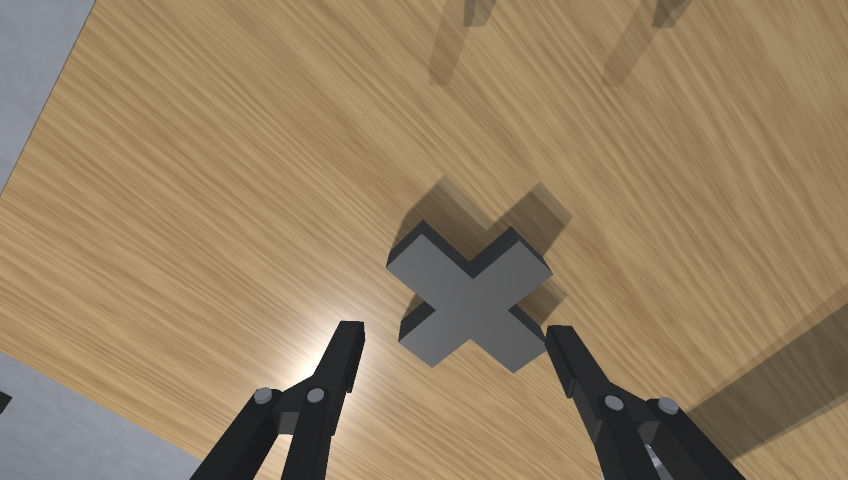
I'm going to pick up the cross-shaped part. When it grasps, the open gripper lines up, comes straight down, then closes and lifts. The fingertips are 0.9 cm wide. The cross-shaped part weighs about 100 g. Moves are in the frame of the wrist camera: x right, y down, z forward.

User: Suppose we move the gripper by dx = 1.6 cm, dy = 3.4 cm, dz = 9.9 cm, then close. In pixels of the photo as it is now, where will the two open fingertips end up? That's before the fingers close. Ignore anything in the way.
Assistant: [413, 343] and [518, 345]

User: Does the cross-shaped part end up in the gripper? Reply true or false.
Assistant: false

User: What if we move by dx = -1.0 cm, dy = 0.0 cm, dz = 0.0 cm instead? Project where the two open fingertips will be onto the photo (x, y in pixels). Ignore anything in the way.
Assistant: [339, 330] and [519, 334]

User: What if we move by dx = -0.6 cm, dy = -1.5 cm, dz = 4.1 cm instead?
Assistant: [367, 280] and [506, 283]

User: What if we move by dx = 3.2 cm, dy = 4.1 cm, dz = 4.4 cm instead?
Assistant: [442, 388] and [578, 391]
